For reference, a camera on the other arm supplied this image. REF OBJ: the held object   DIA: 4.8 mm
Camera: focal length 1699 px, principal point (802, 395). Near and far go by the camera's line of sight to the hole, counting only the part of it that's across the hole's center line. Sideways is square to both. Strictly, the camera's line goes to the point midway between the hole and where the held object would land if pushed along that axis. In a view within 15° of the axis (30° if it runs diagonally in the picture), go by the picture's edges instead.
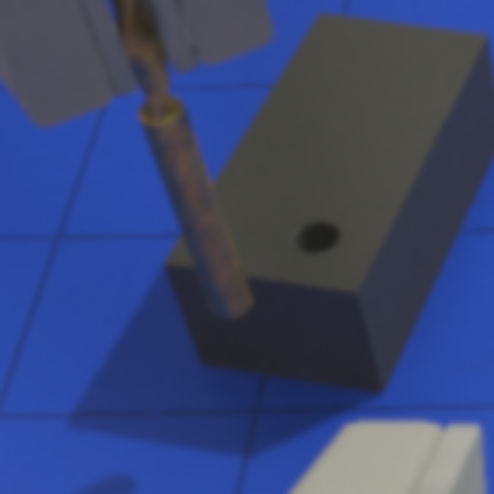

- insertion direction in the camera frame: [-0.02, 0.66, 0.75]
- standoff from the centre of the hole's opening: 1.4 mm
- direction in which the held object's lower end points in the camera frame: [-0.02, 0.62, 0.78]
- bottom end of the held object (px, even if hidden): (231, 306)

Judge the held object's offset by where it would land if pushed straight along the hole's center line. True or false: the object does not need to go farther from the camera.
False

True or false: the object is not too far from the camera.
True
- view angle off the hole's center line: 48 degrees
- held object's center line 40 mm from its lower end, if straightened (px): (137, 28)

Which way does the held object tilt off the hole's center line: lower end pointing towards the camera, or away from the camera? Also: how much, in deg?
away, 2 degrees

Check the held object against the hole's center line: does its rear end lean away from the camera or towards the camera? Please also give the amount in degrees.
towards, 2 degrees
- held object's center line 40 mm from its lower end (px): (135, 39)
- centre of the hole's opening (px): (316, 236)
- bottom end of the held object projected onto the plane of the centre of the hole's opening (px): (234, 314)
